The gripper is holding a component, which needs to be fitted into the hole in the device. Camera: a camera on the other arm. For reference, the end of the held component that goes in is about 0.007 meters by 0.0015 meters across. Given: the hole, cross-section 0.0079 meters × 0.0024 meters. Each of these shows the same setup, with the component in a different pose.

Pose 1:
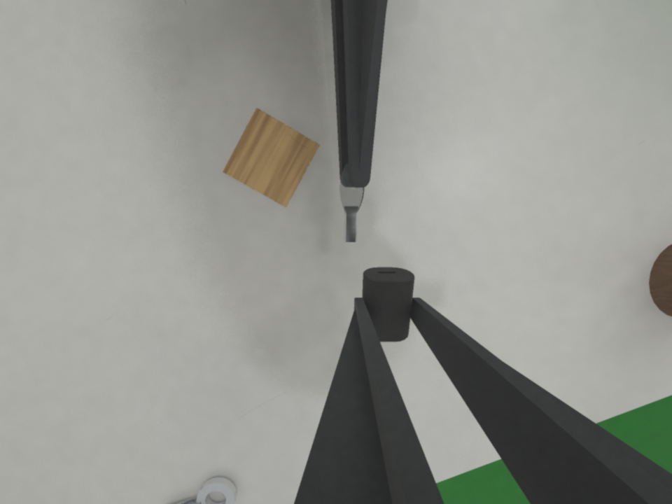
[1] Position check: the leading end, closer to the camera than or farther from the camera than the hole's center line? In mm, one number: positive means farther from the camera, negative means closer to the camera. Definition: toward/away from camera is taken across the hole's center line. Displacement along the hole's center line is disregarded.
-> 24
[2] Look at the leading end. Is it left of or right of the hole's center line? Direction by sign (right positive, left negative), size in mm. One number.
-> -17
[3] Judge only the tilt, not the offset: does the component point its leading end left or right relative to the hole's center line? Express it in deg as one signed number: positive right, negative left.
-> 0

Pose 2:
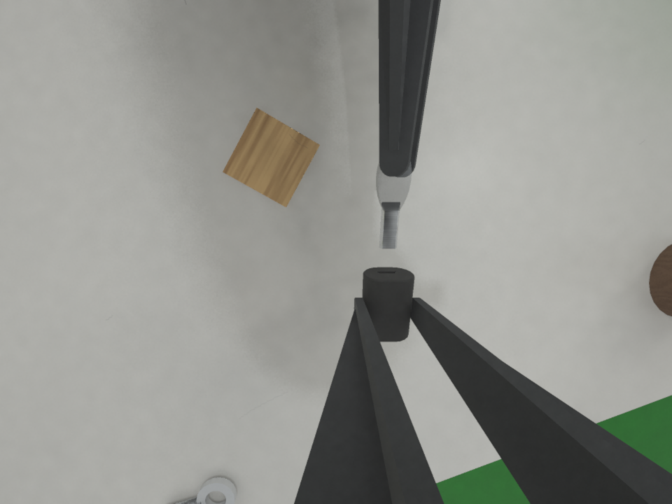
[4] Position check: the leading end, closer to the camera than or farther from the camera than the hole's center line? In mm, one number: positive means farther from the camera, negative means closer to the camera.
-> 0
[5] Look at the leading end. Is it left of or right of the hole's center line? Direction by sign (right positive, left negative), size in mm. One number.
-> 0
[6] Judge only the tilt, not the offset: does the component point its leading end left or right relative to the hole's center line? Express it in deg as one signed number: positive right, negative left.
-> 0

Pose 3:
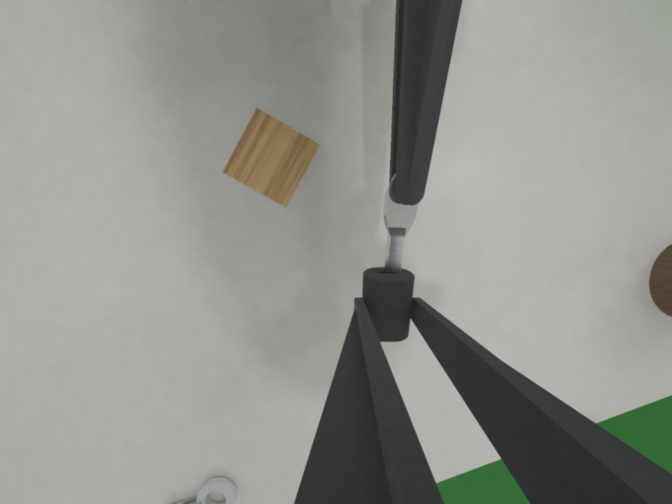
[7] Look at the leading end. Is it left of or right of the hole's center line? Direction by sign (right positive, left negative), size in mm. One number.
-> 3
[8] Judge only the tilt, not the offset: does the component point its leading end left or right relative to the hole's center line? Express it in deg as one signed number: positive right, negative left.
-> -2

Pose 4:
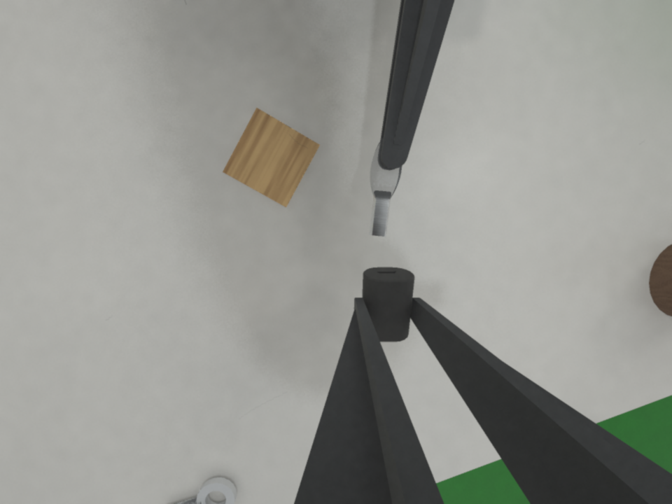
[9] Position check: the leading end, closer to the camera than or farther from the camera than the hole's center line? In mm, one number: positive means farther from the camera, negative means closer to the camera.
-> 3
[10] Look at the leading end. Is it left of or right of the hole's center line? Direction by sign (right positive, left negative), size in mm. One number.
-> -4
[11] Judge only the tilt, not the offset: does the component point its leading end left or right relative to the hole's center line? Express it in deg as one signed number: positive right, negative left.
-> -3
